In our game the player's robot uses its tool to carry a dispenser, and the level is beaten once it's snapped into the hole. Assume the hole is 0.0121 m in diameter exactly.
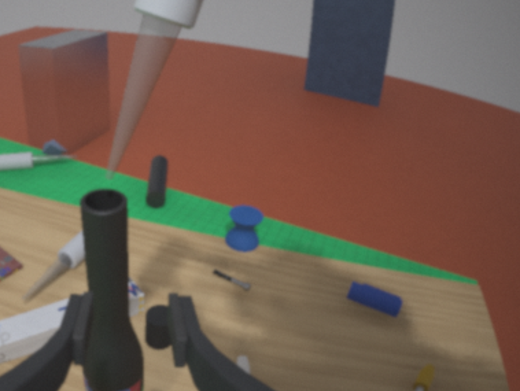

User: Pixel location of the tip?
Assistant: (109, 177)
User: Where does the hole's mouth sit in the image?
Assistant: (103, 200)
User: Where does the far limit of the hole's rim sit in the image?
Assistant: (103, 190)
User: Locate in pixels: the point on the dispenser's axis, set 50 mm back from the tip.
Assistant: (162, 22)
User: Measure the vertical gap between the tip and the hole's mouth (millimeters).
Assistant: 7.1 mm
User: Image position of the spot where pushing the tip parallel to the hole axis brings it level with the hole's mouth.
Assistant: (109, 197)
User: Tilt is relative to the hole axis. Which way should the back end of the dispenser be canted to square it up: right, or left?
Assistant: It should be canted left.
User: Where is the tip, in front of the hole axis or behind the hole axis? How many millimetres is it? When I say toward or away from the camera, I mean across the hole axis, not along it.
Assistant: behind, 1.4 mm
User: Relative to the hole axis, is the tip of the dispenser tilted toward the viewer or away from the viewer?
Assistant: toward
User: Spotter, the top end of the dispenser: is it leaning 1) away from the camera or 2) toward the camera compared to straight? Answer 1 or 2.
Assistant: 1
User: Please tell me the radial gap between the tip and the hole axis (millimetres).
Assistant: 2.5 mm
